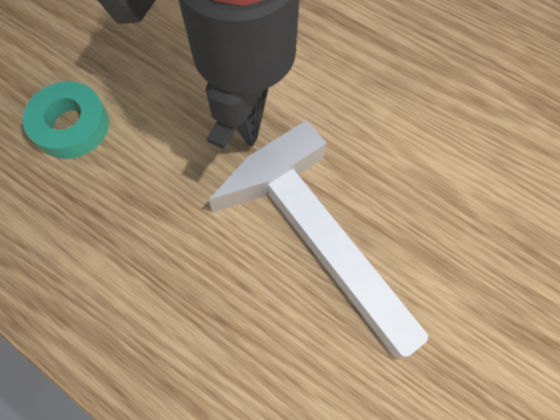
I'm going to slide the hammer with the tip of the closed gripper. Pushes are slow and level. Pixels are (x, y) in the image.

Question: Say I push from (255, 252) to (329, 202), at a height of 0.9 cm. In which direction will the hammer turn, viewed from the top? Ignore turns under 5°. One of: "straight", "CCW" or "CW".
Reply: CCW
